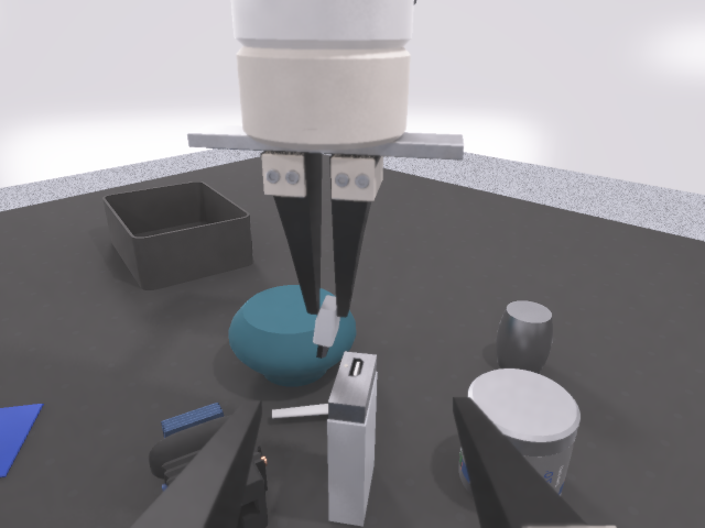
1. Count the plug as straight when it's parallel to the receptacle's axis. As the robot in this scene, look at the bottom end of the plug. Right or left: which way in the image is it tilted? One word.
left

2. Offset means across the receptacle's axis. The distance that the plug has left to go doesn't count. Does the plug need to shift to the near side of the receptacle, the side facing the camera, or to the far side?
near

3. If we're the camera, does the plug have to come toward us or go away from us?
toward us

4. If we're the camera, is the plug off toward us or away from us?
away from us

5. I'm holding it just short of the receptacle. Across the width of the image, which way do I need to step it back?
To the right.

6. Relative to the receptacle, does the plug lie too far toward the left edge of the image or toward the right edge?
It lies too far toward the left edge.

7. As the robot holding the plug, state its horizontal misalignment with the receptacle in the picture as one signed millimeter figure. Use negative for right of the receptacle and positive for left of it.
+16.5 mm
